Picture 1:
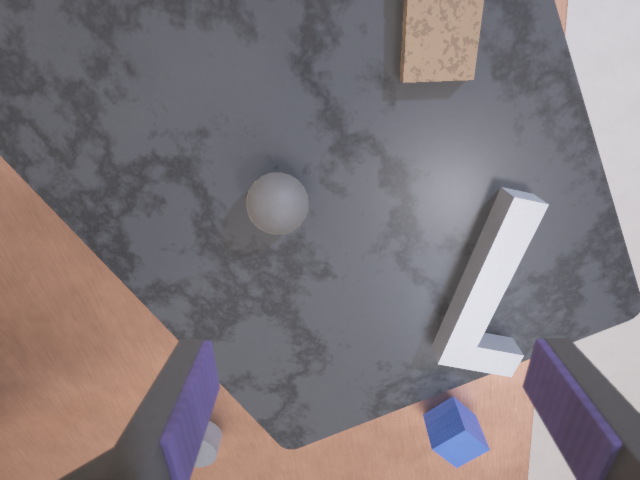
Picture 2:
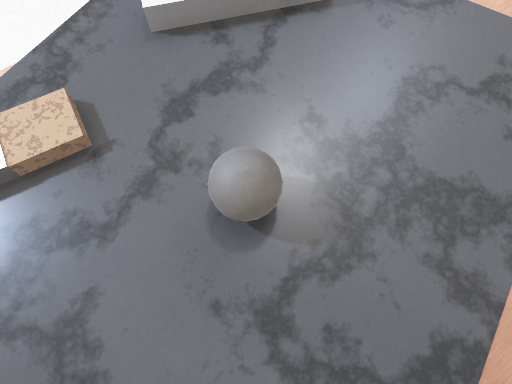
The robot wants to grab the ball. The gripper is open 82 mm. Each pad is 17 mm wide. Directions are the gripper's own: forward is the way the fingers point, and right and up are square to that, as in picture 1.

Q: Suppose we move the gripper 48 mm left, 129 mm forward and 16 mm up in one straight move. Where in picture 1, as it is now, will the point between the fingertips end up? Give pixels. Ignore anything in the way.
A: (260, 171)

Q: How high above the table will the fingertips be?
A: 47 mm

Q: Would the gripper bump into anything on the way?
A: No

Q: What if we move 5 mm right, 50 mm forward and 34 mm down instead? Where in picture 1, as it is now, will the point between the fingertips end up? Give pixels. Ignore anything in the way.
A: (367, 337)

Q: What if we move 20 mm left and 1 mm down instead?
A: (296, 366)

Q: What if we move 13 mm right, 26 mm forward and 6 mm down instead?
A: (400, 319)

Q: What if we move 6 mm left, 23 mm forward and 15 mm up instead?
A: (343, 270)
